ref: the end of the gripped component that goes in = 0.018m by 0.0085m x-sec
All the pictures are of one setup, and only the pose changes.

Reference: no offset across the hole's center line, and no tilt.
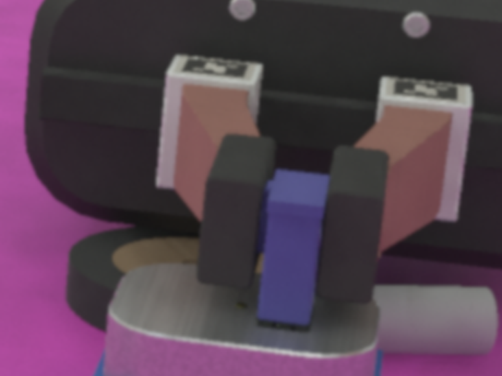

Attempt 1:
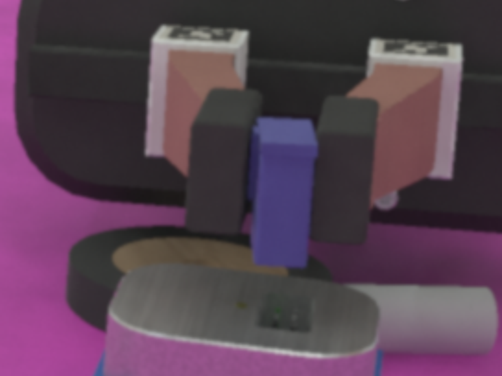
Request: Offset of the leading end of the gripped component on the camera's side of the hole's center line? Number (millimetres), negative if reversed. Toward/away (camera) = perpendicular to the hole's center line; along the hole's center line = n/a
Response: 1.0
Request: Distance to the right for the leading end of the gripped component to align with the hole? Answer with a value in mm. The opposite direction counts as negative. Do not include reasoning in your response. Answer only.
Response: 2.4
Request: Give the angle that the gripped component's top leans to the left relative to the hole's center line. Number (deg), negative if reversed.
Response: 2
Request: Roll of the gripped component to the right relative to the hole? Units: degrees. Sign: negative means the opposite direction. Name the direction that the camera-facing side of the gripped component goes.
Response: 6
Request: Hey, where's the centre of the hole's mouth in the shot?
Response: [285, 312]
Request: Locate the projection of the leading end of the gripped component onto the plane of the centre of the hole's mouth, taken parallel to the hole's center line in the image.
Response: [271, 312]

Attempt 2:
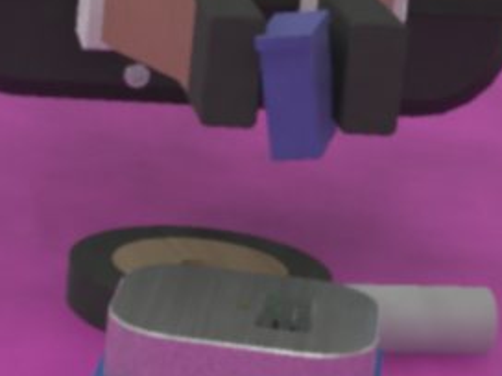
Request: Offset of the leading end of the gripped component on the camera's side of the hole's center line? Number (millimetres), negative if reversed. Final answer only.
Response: -2.8
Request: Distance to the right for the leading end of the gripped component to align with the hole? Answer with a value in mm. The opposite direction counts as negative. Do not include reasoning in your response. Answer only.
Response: 0.0
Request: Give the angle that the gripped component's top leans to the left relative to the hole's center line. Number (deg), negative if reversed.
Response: 11
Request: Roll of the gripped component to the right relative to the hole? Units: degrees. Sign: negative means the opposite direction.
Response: -5
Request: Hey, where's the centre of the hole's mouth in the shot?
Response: [285, 312]
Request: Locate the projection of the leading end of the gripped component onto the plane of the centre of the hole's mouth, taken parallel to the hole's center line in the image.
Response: [286, 306]

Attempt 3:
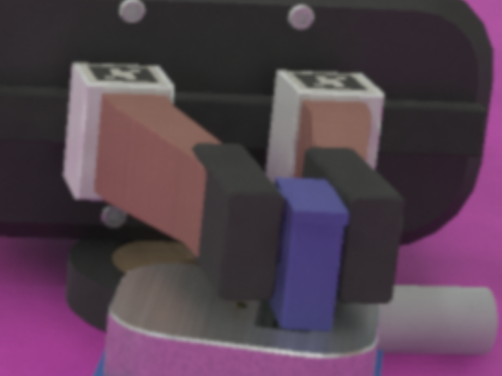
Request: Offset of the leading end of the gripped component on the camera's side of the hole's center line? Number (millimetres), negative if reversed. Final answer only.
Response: 0.1
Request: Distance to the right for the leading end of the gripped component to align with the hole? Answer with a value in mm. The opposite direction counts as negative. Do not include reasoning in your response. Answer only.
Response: -2.0
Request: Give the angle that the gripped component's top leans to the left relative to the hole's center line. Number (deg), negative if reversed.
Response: 0
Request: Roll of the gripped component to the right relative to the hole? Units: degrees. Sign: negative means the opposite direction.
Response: 13
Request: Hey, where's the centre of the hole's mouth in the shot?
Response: [285, 312]
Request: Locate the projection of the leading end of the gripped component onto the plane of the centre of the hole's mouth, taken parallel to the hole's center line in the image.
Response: [297, 313]

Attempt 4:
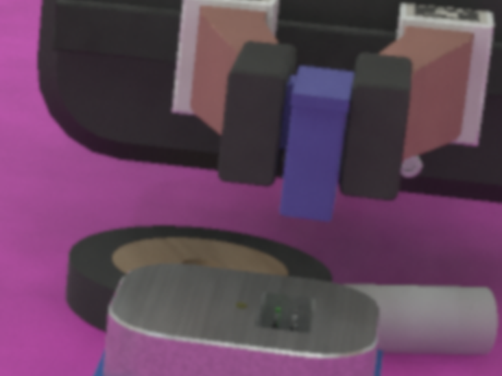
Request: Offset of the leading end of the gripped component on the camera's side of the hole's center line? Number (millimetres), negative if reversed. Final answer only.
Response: 0.7
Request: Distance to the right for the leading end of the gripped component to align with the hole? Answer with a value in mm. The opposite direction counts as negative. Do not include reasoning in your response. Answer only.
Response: -1.7
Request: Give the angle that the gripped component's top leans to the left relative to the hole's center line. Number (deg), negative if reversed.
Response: -1
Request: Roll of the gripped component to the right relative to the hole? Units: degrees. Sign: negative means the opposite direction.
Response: 0
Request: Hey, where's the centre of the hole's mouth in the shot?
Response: [285, 312]
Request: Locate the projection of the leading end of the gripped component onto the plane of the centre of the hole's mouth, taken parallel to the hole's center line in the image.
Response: [295, 314]

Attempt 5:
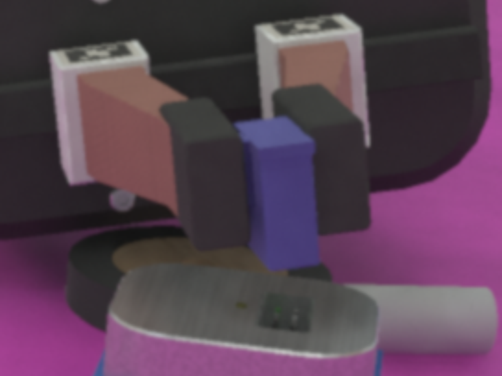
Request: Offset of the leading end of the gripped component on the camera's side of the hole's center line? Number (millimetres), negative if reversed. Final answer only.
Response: 4.9
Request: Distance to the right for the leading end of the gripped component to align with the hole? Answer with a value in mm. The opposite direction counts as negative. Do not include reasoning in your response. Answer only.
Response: 1.5
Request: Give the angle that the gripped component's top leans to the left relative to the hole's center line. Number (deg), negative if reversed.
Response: 11
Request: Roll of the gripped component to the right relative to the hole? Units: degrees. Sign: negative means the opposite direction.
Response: 17
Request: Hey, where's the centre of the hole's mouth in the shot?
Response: [285, 312]
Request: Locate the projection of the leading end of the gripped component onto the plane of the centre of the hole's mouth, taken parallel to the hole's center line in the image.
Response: [275, 320]
